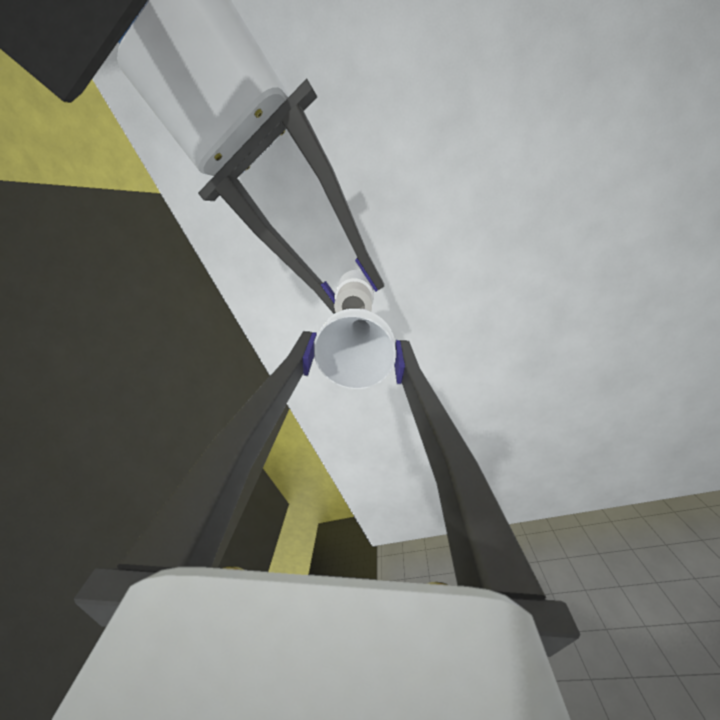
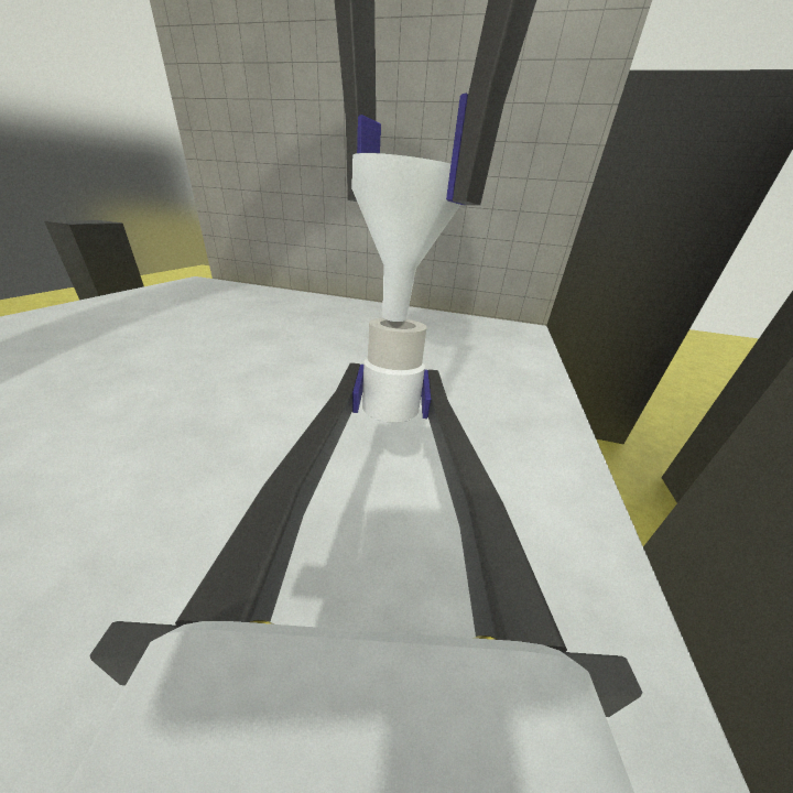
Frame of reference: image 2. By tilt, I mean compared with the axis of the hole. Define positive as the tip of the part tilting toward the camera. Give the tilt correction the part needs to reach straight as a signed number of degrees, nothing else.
5
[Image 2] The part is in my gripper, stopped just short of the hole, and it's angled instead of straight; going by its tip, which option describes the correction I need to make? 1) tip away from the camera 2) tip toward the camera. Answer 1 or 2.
2
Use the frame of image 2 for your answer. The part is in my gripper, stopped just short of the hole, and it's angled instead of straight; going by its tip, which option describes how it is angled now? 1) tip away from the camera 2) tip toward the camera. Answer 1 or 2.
1
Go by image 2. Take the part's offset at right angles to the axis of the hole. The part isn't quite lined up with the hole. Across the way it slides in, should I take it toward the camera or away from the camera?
toward
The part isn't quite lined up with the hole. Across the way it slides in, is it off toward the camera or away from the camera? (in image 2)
away
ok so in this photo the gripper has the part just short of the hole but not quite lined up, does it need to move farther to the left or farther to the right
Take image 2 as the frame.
farther to the right
